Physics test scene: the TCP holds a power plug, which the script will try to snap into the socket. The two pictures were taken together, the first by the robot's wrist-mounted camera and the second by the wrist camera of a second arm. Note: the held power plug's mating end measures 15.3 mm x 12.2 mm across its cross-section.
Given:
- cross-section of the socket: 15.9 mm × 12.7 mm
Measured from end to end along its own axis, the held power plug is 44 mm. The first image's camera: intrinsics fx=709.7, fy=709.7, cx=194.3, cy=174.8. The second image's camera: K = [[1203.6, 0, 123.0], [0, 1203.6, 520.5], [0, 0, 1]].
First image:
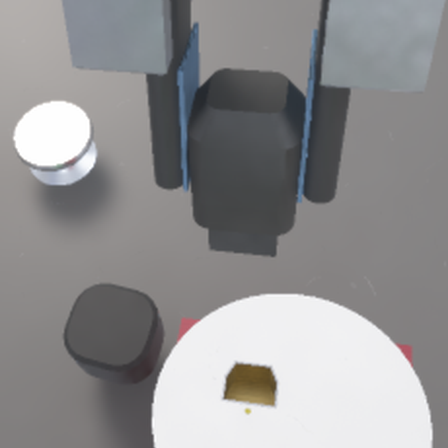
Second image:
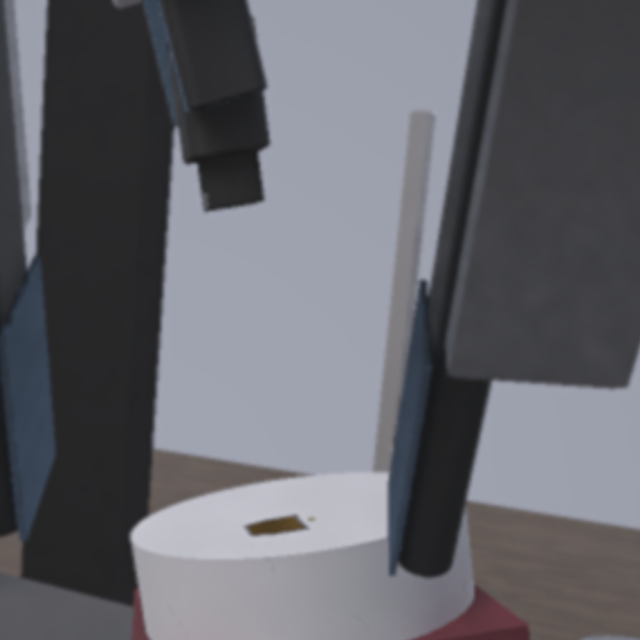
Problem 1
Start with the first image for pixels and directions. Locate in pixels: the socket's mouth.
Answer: (251, 383)

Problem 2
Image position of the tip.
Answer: (245, 233)

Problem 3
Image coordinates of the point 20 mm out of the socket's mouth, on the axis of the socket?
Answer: (252, 352)

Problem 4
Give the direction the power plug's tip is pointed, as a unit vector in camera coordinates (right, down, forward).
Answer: [0.04, 0.67, 0.74]

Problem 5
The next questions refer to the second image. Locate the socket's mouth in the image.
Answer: (274, 526)

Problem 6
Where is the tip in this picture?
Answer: (232, 207)

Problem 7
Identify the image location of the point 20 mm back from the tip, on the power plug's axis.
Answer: (220, 116)

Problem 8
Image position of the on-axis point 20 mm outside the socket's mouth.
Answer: (263, 446)

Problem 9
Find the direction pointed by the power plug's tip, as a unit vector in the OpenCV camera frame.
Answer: [0.16, 0.96, 0.21]

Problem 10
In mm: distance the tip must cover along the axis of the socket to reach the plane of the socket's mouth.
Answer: 76.1 mm

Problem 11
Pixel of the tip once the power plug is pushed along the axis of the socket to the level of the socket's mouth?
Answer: (276, 528)

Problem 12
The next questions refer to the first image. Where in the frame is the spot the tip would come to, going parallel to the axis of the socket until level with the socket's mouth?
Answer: (242, 382)
